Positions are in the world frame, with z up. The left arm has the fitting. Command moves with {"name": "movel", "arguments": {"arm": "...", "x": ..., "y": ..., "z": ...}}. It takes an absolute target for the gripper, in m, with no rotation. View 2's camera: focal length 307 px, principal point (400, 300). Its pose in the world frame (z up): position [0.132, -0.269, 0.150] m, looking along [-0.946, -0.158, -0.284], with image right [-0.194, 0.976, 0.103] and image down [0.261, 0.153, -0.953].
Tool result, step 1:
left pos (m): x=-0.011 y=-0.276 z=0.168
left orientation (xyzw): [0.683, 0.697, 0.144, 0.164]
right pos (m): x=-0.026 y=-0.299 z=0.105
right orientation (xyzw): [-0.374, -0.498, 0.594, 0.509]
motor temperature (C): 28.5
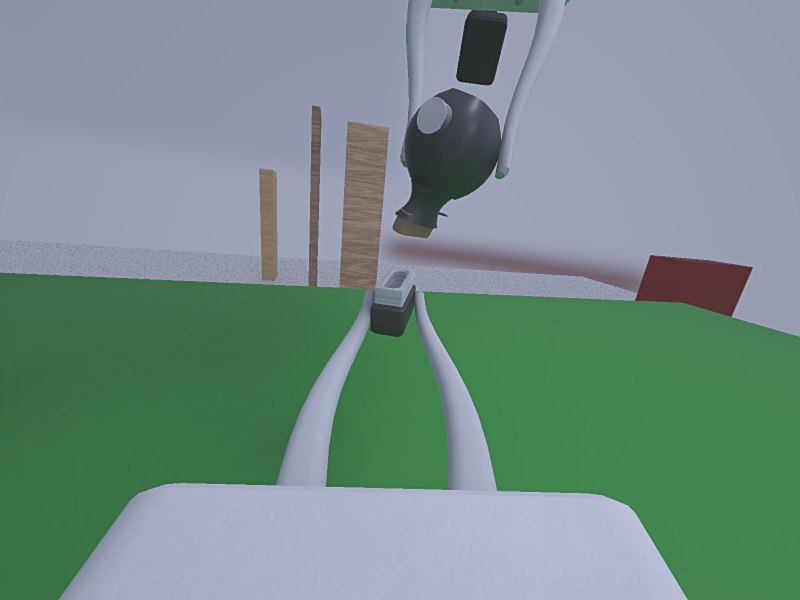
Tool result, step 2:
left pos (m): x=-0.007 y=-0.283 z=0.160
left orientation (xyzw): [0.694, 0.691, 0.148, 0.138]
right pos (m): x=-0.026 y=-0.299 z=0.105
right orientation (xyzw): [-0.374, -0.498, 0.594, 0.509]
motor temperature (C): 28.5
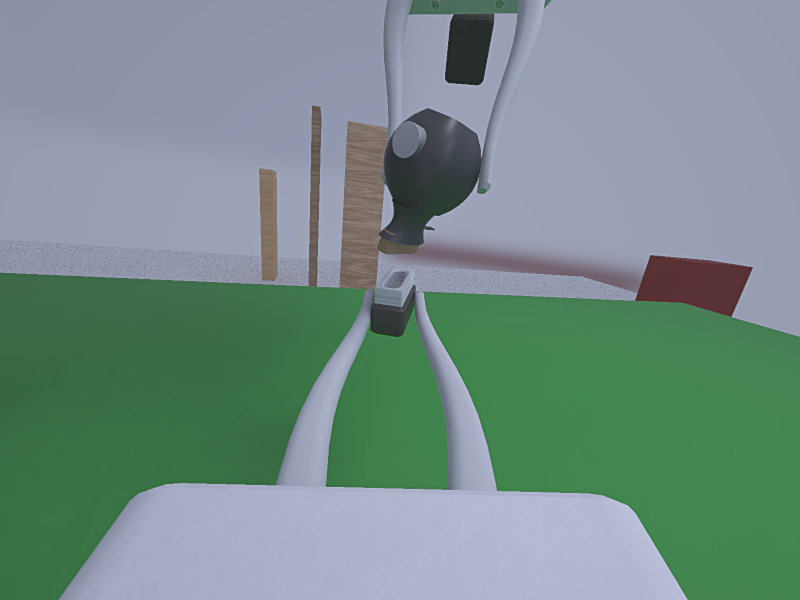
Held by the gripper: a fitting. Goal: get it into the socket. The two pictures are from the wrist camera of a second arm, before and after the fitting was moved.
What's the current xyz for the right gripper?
x=-0.026 y=-0.299 z=0.105
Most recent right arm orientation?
[-0.374, -0.498, 0.594, 0.509]
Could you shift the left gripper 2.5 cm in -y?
{"name": "movel", "arguments": {"arm": "left", "x": -0.007, "y": -0.308, "z": 0.160}}
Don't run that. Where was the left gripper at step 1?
x=-0.011 y=-0.276 z=0.168
